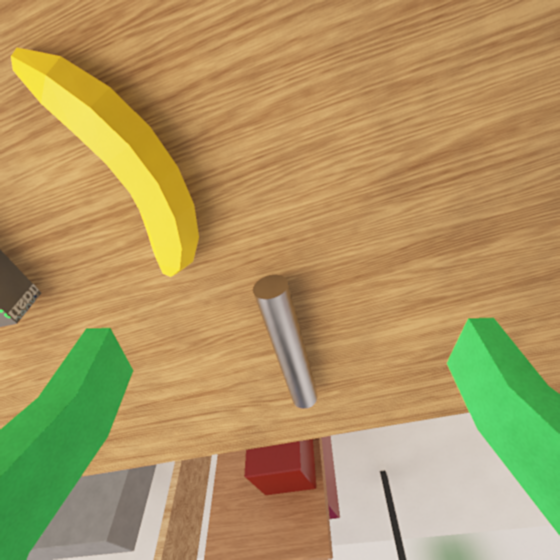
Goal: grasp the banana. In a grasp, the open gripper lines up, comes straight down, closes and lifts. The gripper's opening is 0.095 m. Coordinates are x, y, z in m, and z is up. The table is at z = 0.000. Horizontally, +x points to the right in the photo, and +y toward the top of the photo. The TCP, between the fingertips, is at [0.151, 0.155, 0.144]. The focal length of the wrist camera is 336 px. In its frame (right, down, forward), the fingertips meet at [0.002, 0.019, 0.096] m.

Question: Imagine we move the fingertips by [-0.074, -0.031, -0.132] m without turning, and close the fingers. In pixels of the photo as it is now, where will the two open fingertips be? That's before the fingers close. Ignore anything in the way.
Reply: [94, 215] and [240, 210]

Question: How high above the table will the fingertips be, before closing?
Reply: 0.012 m

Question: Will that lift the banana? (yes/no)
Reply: yes

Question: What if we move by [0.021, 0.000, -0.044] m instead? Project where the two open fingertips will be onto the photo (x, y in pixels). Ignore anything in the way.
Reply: [217, 259] and [465, 252]

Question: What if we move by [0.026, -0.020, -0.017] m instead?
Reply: [228, 346] and [492, 340]

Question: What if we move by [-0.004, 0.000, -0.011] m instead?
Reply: [121, 322] and [428, 314]

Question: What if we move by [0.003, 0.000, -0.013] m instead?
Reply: [148, 316] and [449, 308]

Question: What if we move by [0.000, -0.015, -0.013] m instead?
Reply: [149, 347] and [426, 340]

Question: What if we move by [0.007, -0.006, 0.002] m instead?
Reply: [149, 370] and [474, 362]

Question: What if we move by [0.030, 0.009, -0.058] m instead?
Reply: [240, 220] and [479, 212]
